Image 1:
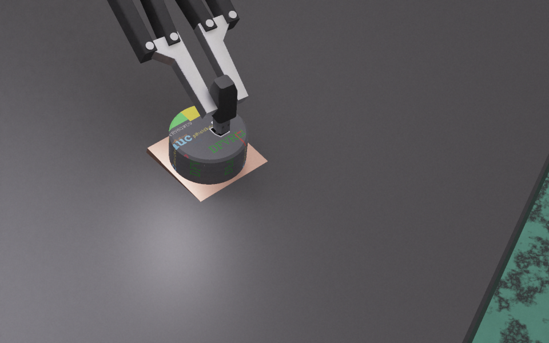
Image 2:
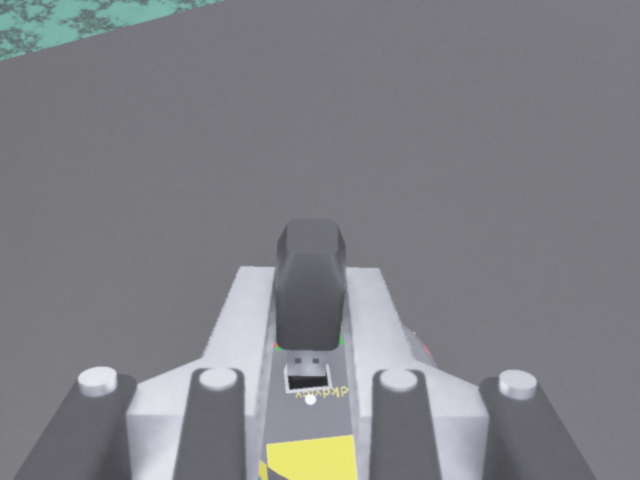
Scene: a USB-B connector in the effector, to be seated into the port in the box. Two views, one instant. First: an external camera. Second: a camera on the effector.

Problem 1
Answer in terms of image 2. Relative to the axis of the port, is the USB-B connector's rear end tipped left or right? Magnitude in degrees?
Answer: right, 1°
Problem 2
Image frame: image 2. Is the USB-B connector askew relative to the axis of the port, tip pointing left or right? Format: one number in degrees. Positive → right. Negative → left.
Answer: -1
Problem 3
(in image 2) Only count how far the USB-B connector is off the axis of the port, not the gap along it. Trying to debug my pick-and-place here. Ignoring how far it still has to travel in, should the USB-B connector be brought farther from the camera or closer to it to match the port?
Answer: Closer
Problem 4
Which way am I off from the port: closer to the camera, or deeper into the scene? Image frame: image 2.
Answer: Deeper into the scene.
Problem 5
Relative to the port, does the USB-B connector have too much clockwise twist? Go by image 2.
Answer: Yes.
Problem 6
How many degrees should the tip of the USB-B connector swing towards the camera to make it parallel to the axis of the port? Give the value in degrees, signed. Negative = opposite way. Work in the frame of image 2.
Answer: 0
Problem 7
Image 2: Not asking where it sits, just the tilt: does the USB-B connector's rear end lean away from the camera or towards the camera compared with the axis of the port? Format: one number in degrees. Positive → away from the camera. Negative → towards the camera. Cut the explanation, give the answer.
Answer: 0
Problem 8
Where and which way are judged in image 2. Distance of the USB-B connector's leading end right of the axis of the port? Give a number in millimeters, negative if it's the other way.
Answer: 0
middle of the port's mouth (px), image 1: (220, 129)
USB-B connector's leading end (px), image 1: (222, 128)
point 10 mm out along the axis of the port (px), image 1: (221, 117)
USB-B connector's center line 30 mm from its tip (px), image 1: (223, 91)
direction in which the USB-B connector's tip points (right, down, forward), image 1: [-0.07, 0.63, 0.77]
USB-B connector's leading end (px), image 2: (306, 361)
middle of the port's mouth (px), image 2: (306, 372)
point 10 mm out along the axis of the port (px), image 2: (307, 345)
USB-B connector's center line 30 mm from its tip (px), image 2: (310, 266)
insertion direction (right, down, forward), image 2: [-0.02, 0.69, 0.72]
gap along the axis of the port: 2 mm
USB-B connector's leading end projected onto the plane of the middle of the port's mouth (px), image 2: (306, 367)
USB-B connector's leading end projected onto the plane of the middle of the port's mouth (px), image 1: (221, 131)
